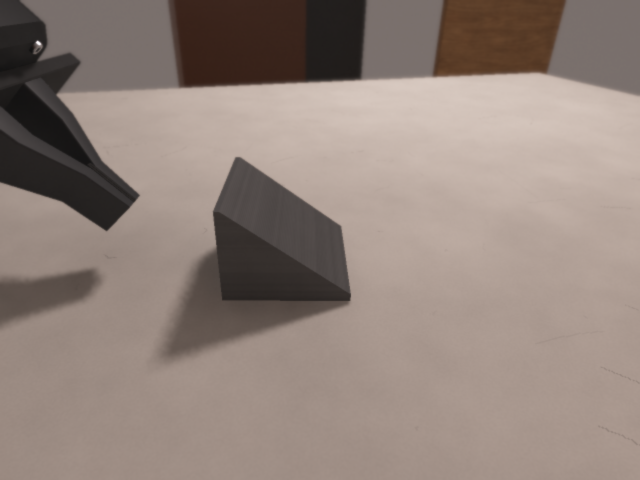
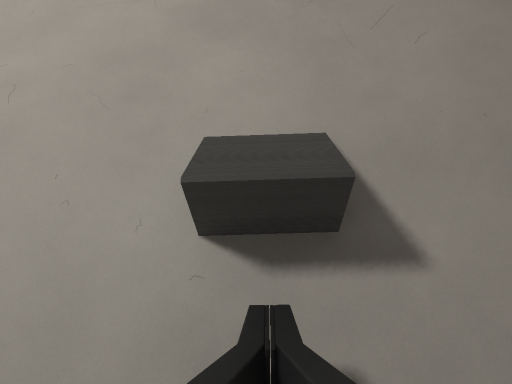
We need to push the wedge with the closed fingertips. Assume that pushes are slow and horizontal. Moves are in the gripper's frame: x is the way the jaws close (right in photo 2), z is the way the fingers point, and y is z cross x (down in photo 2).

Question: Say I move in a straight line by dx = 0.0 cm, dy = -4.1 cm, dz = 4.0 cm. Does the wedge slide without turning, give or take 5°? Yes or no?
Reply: Yes
